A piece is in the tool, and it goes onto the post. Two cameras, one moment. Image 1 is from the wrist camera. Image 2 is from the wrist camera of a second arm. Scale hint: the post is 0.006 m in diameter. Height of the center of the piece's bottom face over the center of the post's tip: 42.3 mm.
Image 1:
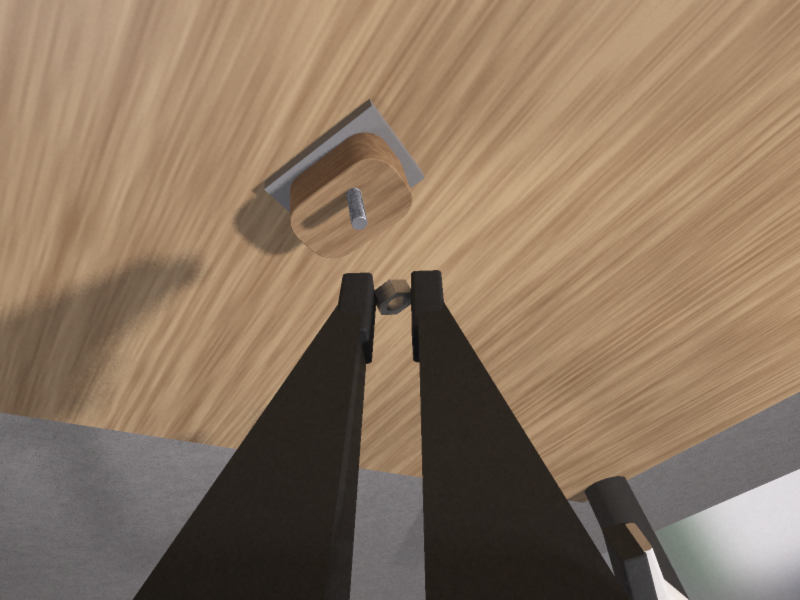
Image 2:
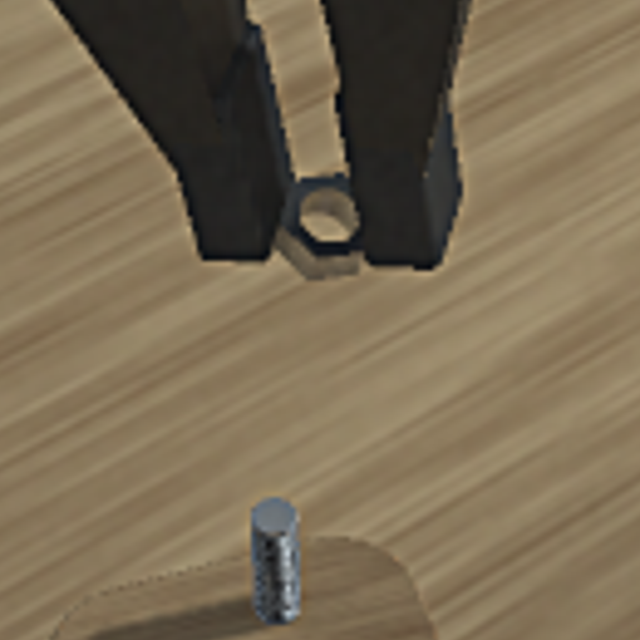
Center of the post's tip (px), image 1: (359,223)
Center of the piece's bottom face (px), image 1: (389,290)
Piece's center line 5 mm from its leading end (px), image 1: (396,303)
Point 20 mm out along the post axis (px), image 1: (366,259)
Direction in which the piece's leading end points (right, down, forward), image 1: [-0.41, -0.76, 0.51]
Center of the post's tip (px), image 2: (274,515)
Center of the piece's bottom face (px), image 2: (320,239)
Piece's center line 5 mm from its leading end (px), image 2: (329,216)
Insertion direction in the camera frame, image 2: [-0.01, 0.55, 0.84]
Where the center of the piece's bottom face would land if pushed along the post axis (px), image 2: (322,483)
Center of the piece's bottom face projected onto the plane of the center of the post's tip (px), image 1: (370,207)

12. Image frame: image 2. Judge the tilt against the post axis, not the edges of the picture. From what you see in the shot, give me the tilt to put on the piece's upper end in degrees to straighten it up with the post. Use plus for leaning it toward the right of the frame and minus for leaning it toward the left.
-10°

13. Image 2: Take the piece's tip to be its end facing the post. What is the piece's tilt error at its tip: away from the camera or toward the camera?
The tip is off by 14° away from the camera.

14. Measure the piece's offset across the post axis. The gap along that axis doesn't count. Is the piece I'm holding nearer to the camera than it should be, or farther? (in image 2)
It's farther than it should be.

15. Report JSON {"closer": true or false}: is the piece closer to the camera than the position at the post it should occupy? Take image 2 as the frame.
{"closer": false}

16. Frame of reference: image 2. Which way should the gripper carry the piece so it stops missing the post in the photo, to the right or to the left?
It should carry it to the left.

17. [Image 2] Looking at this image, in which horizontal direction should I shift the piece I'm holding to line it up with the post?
To the left.

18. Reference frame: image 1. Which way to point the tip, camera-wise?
Away from the camera.

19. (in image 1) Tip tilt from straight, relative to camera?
12° toward the camera.

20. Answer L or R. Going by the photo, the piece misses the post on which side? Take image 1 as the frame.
R

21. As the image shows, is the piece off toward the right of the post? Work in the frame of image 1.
Yes
